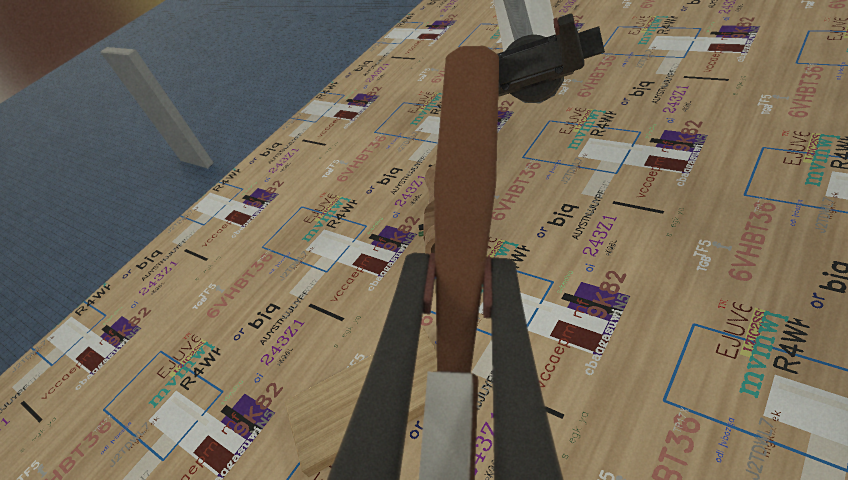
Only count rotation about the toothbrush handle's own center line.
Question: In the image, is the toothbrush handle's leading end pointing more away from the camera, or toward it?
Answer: away

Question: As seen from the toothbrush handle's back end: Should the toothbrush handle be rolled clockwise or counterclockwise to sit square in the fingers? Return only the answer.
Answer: clockwise

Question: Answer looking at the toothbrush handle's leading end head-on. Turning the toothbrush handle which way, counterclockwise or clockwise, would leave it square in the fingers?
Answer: counterclockwise

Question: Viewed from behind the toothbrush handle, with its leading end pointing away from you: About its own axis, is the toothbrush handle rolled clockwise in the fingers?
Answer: no
